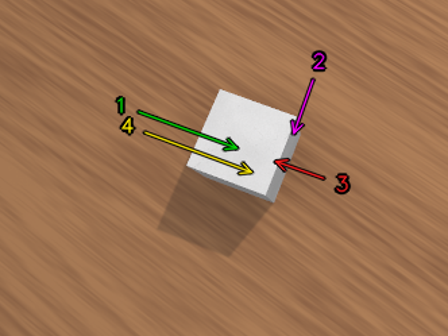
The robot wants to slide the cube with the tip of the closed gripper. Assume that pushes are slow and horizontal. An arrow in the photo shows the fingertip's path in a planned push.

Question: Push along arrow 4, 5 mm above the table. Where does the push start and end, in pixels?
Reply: From [144, 132] to [251, 172]

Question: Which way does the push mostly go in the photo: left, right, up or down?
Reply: right

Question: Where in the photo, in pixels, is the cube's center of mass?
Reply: [248, 148]

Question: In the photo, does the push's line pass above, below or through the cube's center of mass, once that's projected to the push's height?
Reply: Below it

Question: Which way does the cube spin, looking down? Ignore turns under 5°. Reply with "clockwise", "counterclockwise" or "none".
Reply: counterclockwise
